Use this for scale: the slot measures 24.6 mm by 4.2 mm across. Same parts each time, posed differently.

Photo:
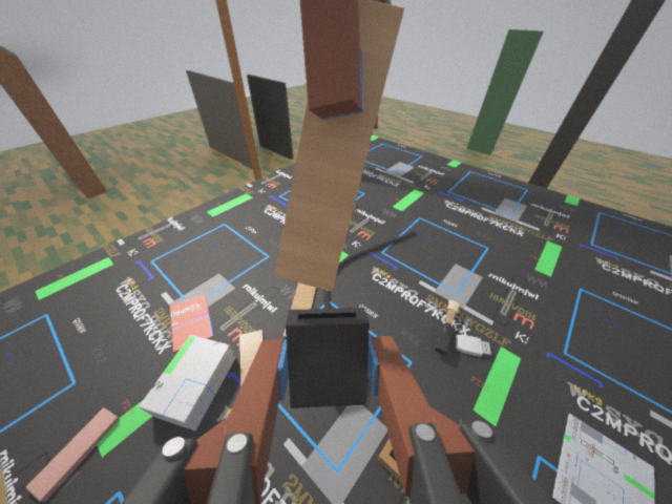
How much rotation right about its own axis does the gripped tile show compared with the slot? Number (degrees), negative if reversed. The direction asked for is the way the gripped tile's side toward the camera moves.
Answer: -9
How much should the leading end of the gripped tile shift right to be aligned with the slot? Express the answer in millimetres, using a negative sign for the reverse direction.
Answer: 9.5
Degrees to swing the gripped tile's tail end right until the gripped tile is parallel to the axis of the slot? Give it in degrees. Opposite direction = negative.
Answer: -14
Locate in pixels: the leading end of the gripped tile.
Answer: (303, 282)
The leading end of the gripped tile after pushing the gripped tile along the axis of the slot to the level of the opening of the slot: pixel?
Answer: (304, 313)
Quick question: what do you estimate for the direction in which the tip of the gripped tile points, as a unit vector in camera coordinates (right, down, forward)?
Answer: [-0.23, 0.94, 0.26]
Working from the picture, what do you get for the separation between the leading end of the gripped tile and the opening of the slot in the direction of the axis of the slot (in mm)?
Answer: 14.3 mm

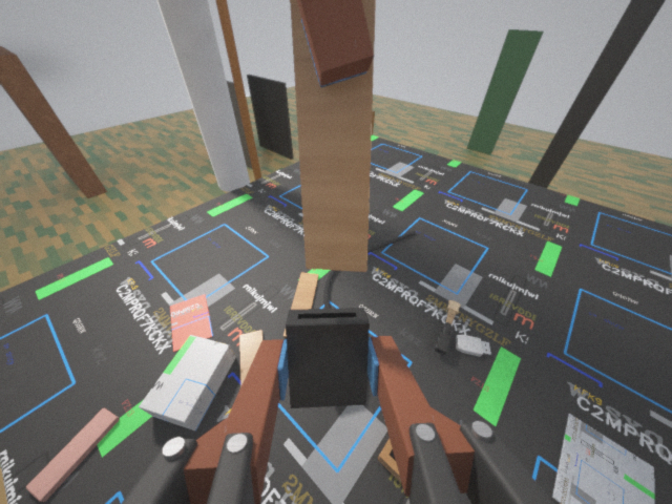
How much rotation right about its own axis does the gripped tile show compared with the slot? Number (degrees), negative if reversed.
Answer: -12
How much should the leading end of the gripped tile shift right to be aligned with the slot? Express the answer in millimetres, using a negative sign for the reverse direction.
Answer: -3.8
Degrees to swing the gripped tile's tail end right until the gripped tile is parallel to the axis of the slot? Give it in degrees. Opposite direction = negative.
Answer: 1
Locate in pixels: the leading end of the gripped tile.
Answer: (336, 268)
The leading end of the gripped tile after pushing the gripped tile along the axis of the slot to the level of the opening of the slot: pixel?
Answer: (336, 314)
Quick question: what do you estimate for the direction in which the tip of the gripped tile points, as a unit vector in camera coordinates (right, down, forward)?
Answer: [0.01, 0.93, 0.36]
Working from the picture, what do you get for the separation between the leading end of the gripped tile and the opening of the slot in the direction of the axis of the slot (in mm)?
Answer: 20.7 mm

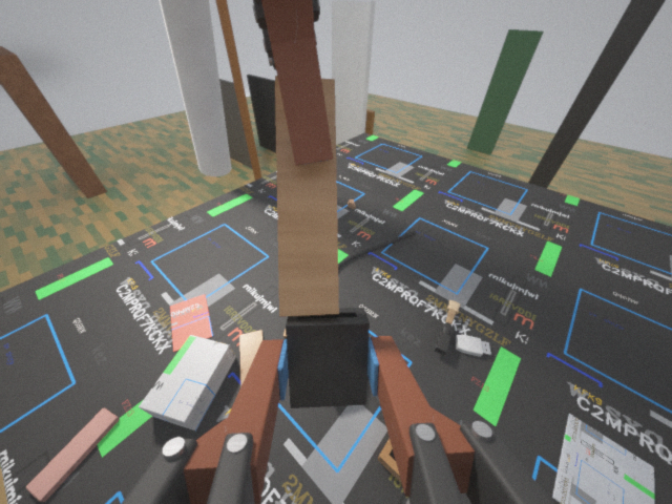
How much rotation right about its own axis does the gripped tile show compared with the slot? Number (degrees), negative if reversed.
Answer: 3
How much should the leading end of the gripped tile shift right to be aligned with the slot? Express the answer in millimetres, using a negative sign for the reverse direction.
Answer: 7.4
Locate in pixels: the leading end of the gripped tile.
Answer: (309, 314)
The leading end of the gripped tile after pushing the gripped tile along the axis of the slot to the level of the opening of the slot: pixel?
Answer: (309, 316)
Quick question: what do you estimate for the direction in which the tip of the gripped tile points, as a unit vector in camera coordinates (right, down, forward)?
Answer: [0.02, 1.00, 0.00]
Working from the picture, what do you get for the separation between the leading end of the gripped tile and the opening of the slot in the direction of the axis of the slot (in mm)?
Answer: 1.2 mm

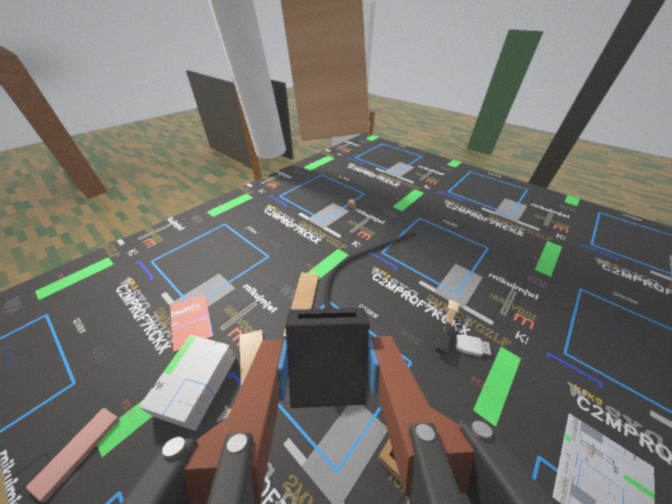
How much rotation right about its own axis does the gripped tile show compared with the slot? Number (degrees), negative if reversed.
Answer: -12
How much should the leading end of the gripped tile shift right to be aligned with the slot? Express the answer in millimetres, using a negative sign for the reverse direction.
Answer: -3.4
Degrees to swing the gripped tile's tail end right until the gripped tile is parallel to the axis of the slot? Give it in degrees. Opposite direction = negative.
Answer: 7
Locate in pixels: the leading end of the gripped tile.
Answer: (335, 136)
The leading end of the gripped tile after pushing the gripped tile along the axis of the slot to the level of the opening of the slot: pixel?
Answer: (335, 312)
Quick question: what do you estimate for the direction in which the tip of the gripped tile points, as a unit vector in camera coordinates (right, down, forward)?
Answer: [0.11, 0.91, 0.39]
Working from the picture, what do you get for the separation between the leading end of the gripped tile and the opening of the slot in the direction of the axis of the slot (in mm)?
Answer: 69.7 mm

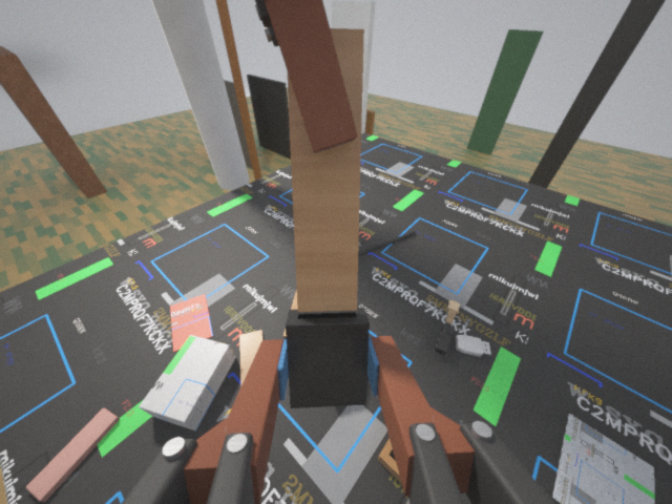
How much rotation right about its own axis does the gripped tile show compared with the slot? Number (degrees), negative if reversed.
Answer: 0
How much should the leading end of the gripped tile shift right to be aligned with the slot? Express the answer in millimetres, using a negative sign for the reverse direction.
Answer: 0.0
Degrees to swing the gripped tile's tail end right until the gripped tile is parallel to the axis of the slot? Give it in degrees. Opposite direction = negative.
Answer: 0
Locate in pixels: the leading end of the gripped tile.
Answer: (327, 309)
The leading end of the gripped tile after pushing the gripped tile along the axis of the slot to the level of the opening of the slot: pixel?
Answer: (327, 315)
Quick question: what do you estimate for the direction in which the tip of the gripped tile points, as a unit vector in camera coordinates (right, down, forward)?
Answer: [0.00, 0.96, 0.28]
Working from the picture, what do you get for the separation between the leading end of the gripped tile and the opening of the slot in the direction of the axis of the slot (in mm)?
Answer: 3.0 mm

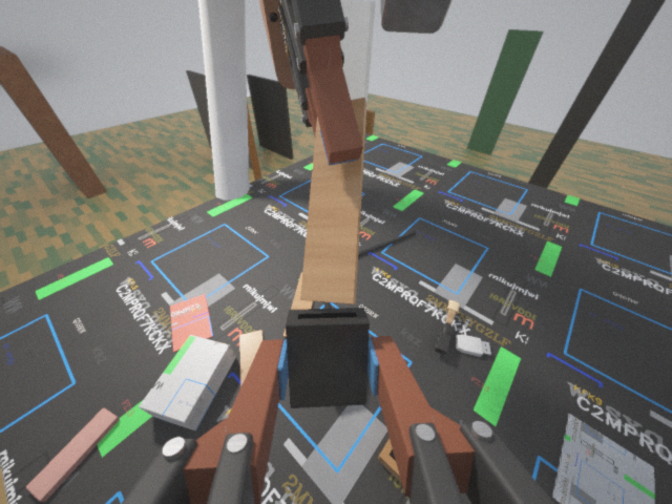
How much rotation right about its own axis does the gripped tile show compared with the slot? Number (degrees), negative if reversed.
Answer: -23
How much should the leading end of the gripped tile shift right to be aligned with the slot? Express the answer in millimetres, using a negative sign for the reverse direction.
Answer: 0.0
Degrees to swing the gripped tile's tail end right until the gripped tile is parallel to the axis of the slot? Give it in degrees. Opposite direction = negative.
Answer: -5
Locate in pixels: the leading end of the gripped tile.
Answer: (327, 302)
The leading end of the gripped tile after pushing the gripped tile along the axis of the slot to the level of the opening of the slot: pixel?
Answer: (327, 310)
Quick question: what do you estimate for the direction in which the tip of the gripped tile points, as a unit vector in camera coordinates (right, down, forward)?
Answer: [-0.07, 0.98, -0.17]
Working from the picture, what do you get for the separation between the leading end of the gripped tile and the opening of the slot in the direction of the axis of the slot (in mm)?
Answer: 3.8 mm

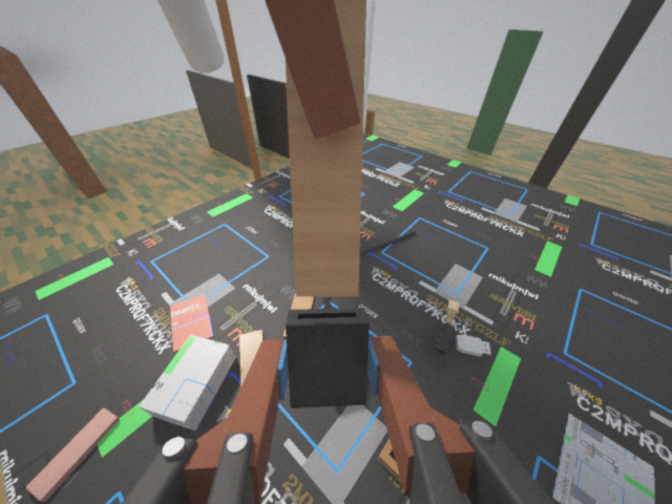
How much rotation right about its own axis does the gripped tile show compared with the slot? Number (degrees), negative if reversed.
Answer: -3
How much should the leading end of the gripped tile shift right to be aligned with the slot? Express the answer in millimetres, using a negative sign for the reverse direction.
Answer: -0.1
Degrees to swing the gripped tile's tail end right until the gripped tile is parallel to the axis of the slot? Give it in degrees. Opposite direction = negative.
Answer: 0
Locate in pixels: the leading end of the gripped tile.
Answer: (327, 294)
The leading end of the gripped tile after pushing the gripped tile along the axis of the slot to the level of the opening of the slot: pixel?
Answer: (327, 320)
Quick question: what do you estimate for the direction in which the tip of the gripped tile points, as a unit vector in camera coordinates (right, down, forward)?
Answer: [0.00, 0.96, 0.28]
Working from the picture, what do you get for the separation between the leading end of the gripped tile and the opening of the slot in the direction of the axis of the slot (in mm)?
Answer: 11.3 mm

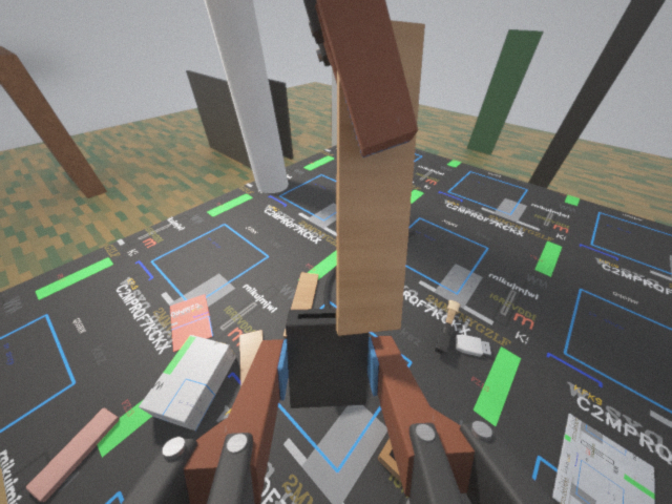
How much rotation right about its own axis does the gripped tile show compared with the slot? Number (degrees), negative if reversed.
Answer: 7
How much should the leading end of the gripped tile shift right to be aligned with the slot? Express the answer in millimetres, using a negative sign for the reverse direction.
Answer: -16.5
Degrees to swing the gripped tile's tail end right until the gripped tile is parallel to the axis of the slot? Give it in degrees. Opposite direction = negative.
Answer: 0
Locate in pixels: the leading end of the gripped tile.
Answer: (368, 329)
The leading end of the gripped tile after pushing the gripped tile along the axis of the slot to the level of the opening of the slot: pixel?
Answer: (368, 330)
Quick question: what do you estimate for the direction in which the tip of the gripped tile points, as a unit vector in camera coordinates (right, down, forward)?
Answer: [0.00, 0.96, 0.28]
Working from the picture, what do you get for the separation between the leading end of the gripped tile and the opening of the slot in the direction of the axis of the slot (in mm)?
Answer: 0.2 mm
